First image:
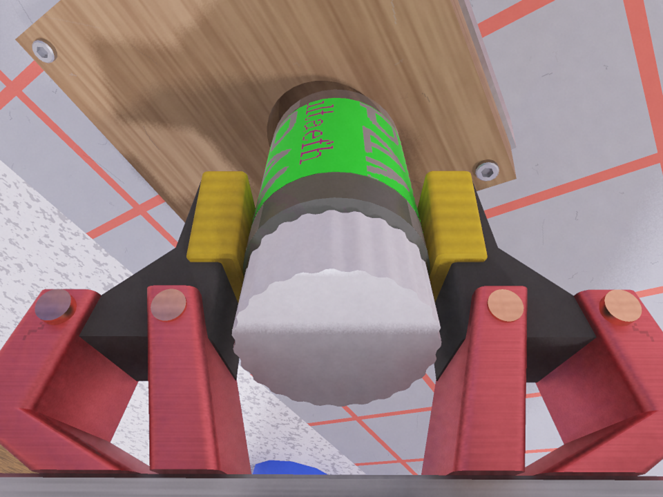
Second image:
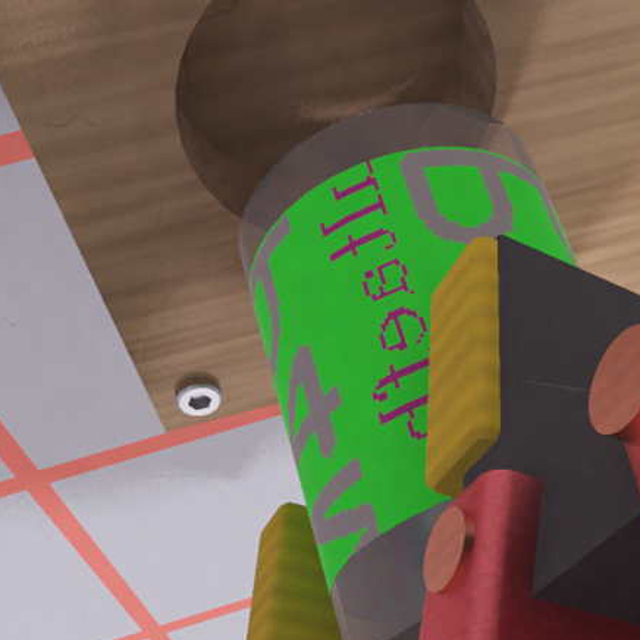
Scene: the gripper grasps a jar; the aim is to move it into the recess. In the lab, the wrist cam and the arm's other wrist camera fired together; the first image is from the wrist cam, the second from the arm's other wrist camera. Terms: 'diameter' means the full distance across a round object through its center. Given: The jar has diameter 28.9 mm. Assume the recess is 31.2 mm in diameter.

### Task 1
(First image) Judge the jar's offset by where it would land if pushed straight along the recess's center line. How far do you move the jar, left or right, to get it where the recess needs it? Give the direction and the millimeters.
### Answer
3 mm left

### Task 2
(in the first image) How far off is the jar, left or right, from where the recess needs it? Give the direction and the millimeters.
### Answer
3 mm right

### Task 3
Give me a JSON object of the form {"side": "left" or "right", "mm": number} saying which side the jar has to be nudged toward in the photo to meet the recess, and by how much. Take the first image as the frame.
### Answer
{"side": "left", "mm": 3}

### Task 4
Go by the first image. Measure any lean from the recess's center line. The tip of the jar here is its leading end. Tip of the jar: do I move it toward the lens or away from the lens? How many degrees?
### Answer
Toward the lens, 8°

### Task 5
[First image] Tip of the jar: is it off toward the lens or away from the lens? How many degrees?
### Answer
Away from the lens, 8°

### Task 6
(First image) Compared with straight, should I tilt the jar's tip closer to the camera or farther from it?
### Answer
Closer to the camera.

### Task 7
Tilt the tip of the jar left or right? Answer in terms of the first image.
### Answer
Right

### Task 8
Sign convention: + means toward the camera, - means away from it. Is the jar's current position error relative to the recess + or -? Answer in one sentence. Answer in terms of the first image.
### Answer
The error is +.
